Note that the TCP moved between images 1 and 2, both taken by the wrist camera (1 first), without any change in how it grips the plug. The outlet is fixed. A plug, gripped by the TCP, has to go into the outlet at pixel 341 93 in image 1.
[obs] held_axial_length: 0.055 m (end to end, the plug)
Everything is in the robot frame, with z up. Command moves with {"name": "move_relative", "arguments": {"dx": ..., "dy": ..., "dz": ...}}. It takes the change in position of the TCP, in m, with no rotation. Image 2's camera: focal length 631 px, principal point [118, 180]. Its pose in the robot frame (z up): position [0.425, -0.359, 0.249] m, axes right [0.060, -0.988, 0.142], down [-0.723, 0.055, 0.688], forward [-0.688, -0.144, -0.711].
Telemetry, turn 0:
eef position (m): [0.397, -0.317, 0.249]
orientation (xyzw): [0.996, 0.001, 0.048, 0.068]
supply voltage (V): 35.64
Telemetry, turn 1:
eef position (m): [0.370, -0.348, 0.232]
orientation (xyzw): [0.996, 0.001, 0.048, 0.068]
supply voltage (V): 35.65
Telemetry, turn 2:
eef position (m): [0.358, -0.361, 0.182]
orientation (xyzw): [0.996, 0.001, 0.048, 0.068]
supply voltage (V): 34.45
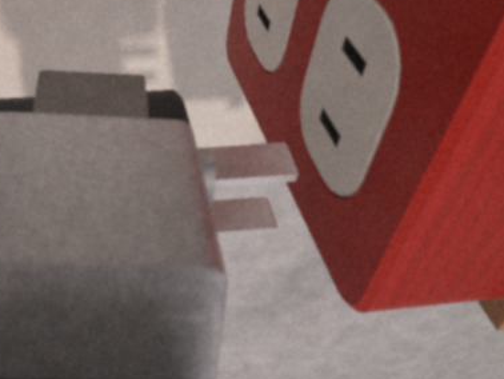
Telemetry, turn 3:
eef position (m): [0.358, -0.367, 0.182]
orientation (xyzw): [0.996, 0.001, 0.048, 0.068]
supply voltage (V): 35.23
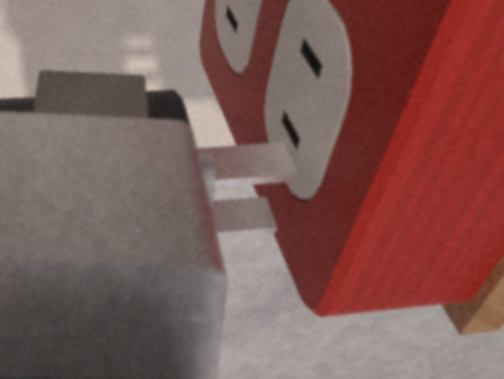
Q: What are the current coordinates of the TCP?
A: [0.358, -0.367, 0.182]
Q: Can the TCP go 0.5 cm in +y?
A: {"name": "move_relative", "arguments": {"dx": 0.000, "dy": 0.005, "dz": 0.000}}
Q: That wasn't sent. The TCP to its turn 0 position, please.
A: {"name": "move_relative", "arguments": {"dx": 0.039, "dy": 0.050, "dz": 0.067}}
